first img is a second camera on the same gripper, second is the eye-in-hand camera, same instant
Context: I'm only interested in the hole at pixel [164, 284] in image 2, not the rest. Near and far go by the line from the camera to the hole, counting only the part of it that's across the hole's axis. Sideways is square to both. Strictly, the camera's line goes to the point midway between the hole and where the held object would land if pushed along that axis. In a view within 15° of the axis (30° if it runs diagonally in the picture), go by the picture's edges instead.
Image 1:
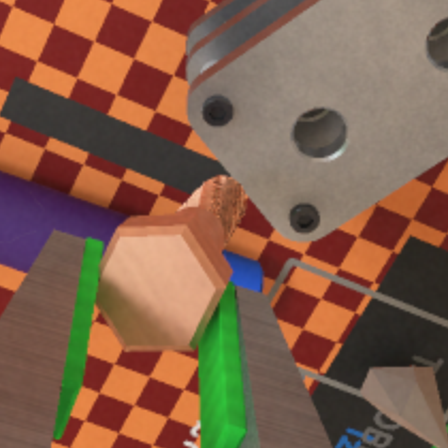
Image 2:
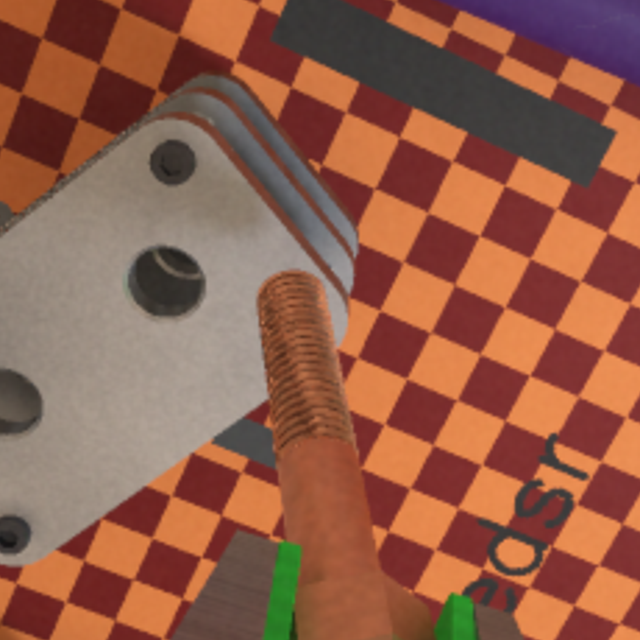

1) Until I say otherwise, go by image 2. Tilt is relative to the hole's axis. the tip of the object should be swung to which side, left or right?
right
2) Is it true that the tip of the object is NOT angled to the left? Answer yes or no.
no
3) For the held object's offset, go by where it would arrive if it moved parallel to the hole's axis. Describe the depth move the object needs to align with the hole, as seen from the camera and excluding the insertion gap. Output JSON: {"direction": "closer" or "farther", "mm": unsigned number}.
{"direction": "farther", "mm": 10.9}
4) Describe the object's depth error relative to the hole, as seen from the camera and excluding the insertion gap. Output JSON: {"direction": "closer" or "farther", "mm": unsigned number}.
{"direction": "closer", "mm": 10.9}
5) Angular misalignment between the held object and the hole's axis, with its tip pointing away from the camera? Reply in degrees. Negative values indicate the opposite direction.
-13
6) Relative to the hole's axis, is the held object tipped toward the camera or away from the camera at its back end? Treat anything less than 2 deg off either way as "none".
away
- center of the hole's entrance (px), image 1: [320, 135]
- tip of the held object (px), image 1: [222, 200]
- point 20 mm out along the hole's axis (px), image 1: [340, 193]
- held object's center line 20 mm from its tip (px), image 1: [201, 227]
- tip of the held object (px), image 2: [290, 295]
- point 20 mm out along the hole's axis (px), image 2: [127, 347]
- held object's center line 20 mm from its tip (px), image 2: [311, 423]
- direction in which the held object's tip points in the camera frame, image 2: [-0.20, -0.60, 0.77]
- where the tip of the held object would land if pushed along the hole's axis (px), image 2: [302, 253]
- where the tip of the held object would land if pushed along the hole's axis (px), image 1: [218, 156]
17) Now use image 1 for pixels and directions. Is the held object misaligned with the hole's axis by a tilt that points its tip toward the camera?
no
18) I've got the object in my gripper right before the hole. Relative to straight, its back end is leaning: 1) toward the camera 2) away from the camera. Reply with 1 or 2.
1
